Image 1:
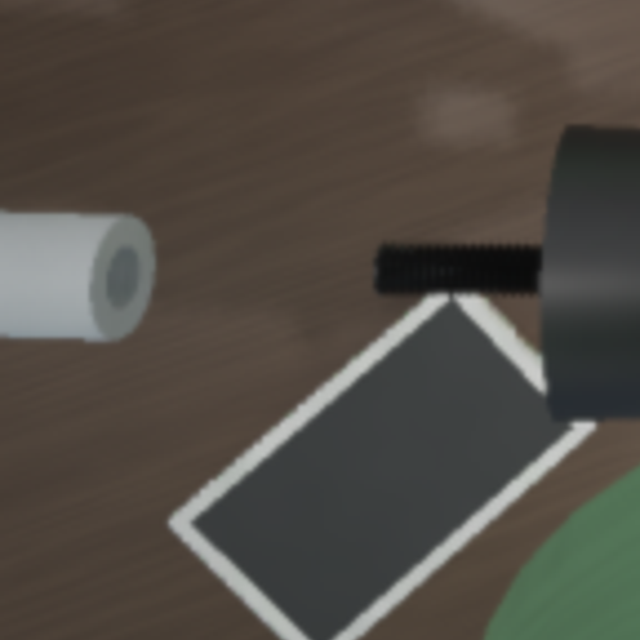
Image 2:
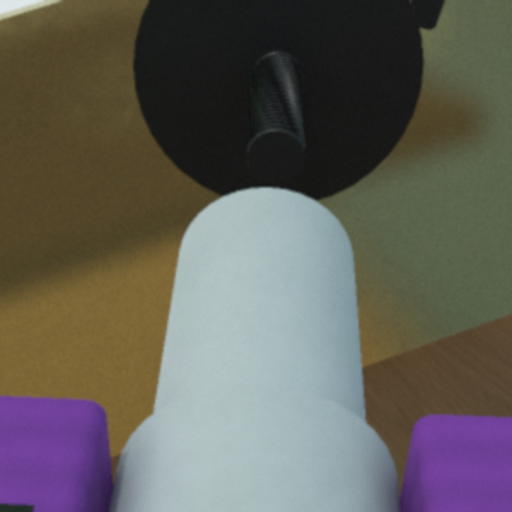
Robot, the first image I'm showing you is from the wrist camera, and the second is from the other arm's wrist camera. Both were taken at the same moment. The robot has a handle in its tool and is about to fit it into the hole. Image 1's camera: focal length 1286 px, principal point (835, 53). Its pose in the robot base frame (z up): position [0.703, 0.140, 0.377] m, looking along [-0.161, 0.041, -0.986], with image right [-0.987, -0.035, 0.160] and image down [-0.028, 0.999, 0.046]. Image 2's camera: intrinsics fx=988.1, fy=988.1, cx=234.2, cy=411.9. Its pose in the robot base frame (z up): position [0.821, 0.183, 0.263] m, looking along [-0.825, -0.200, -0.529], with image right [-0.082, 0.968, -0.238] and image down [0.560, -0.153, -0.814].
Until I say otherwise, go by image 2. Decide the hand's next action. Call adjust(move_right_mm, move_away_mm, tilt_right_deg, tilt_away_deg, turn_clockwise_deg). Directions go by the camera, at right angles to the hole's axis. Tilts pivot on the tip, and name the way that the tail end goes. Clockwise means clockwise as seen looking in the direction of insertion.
adjust(-0.5, -4.6, 0, -2, 0)
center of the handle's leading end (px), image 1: (380, 268)
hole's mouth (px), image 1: (123, 277)
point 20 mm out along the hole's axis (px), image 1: (315, 283)
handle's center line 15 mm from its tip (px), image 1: (519, 270)
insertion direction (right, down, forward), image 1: [-1.00, -0.03, -0.02]
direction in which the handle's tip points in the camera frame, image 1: [-1.00, -0.02, -0.05]
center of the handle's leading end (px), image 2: (275, 157)
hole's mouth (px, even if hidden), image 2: (265, 265)
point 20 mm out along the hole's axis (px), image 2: (271, 139)
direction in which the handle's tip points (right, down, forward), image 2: [-0.04, 0.64, -0.76]
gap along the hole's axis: 25 mm
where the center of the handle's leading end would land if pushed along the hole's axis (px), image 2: (270, 316)
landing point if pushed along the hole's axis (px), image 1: (146, 261)
